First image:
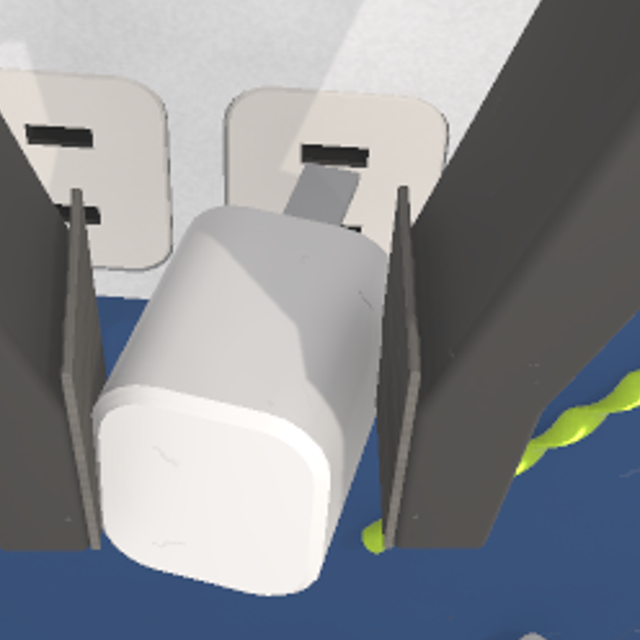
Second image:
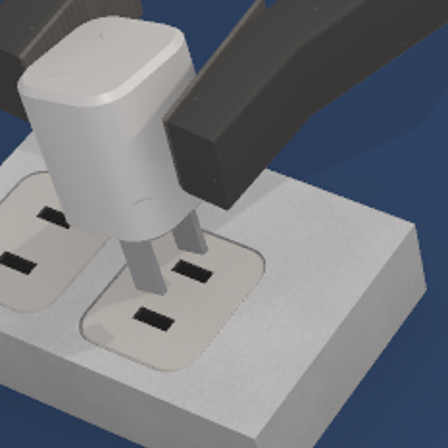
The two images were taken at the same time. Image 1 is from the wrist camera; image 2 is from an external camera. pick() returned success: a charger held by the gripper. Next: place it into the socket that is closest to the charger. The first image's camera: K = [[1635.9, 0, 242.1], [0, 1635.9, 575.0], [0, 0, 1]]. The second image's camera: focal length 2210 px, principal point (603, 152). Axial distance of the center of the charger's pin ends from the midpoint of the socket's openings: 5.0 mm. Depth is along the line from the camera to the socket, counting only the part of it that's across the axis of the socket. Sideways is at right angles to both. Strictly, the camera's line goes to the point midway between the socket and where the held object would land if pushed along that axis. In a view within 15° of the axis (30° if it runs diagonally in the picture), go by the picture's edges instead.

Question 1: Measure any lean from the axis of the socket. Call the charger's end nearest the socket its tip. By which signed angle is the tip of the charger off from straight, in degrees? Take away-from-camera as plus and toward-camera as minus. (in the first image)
+8°

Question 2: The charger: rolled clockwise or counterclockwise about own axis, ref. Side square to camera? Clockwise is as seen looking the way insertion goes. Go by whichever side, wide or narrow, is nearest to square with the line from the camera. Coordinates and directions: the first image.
counterclockwise

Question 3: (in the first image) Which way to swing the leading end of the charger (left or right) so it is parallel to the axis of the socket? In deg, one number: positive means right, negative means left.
-12

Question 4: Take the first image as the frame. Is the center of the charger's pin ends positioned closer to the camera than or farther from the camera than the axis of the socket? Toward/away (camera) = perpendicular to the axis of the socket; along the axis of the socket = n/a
closer

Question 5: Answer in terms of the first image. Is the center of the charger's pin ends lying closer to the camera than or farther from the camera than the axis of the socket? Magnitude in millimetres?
closer, 2 mm
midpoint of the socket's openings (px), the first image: (331, 195)
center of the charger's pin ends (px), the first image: (329, 216)
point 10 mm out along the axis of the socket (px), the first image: (325, 258)
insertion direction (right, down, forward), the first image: [0.09, -0.85, 0.52]
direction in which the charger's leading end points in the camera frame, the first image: [0.29, -0.73, 0.62]
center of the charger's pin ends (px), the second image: (173, 271)
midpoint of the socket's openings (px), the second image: (173, 295)
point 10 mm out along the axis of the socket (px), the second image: (162, 260)
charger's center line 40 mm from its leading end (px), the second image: (112, 93)
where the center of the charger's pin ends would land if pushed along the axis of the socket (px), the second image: (178, 288)
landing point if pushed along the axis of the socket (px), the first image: (332, 185)
